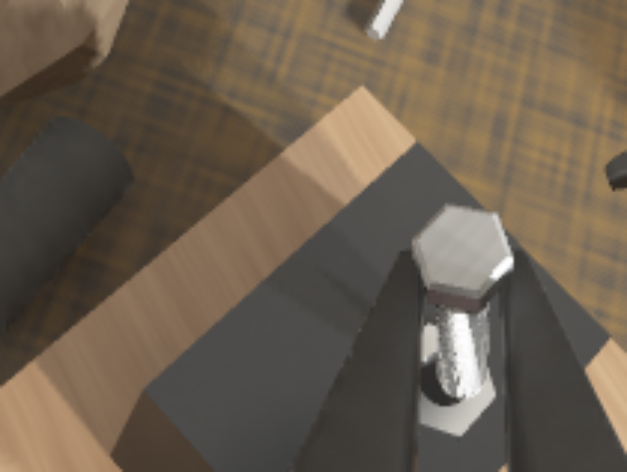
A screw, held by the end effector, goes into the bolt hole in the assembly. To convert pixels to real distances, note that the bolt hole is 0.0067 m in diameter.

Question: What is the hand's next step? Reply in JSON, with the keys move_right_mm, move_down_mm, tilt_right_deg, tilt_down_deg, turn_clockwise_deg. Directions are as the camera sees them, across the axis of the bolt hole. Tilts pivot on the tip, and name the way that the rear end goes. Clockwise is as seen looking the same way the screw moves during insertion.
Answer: {"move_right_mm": -1.6, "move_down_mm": -0.2, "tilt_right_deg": 19, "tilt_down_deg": 0, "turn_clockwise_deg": 0}
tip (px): (462, 375)
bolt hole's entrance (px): (443, 378)
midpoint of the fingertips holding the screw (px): (462, 276)
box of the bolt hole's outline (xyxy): [418, 351, 469, 406]
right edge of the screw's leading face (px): (485, 375)
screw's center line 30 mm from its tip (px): (462, 279)
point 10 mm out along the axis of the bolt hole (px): (469, 351)
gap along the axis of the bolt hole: 2.4 mm
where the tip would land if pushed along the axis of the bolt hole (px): (456, 381)
